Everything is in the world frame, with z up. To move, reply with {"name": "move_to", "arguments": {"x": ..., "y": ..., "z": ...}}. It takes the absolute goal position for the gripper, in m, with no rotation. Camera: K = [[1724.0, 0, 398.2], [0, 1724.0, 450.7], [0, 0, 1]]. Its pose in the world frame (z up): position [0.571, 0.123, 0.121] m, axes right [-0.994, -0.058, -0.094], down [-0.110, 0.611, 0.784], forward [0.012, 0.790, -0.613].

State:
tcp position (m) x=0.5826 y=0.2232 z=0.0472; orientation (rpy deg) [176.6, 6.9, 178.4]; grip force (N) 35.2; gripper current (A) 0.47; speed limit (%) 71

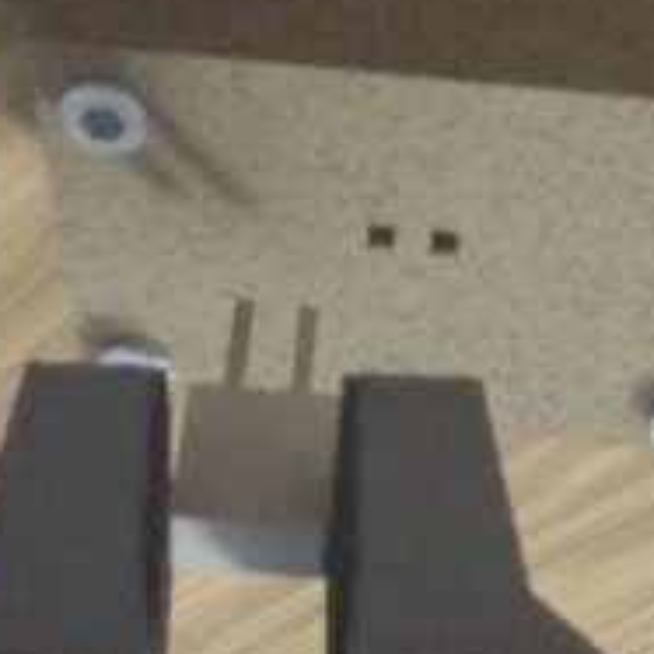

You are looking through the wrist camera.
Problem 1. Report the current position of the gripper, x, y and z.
x=0.5826 y=0.2232 z=0.0472

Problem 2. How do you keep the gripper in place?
{"name": "move_to", "arguments": {"x": 0.5826, "y": 0.2232, "z": 0.0472}}

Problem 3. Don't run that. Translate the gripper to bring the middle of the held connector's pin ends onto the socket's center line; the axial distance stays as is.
{"name": "move_to", "arguments": {"x": 0.5726, "y": 0.2193, "z": 0.0472}}
